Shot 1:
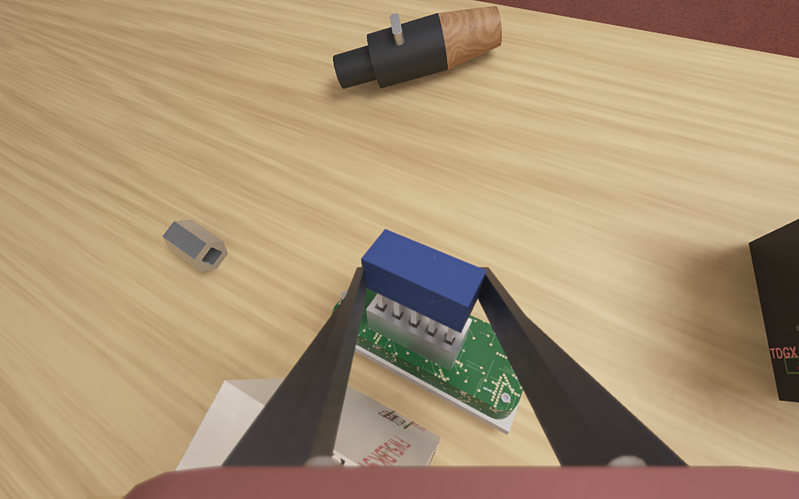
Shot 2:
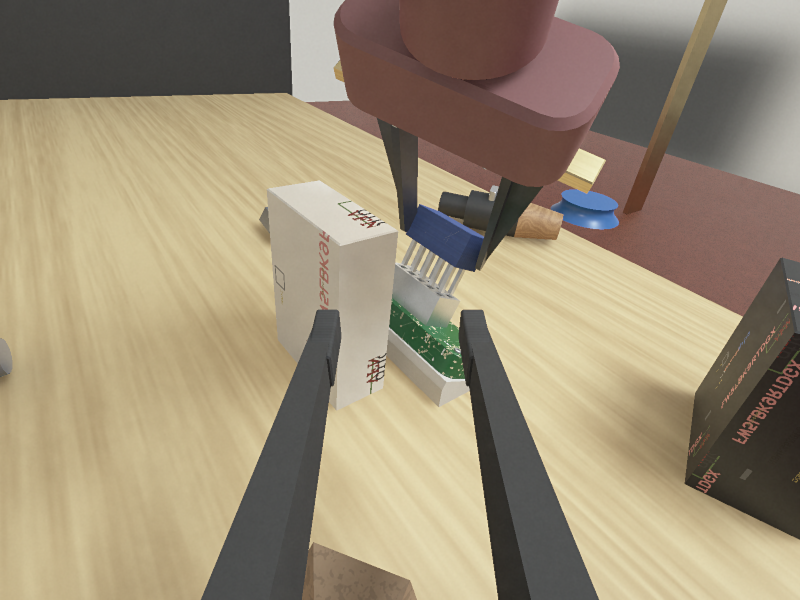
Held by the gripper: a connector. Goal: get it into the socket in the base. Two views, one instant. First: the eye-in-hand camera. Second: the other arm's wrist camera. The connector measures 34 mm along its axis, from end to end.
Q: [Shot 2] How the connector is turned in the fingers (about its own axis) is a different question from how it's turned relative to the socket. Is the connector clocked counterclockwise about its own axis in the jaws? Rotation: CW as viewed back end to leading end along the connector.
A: no
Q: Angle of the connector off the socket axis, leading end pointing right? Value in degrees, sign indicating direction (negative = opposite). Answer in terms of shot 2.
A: 0
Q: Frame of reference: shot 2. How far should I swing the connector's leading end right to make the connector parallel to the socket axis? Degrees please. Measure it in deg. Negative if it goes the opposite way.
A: 0
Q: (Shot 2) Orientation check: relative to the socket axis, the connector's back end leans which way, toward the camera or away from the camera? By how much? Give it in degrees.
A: 0°
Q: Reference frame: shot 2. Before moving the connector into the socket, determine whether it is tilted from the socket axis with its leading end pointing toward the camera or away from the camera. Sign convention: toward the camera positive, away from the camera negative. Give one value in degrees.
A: 0
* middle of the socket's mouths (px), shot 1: [418, 314]
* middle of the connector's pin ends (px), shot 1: [419, 313]
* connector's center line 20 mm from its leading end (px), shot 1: [421, 286]
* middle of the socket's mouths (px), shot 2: [425, 280]
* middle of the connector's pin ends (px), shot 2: [426, 278]
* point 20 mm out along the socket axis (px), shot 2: [441, 248]
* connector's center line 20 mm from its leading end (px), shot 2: [442, 245]
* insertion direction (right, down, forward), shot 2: [-0.42, 0.87, 0.28]
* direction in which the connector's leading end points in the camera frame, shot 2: [-0.41, 0.86, 0.28]
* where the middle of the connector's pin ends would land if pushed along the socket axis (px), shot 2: [425, 280]
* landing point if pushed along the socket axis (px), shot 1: [418, 315]
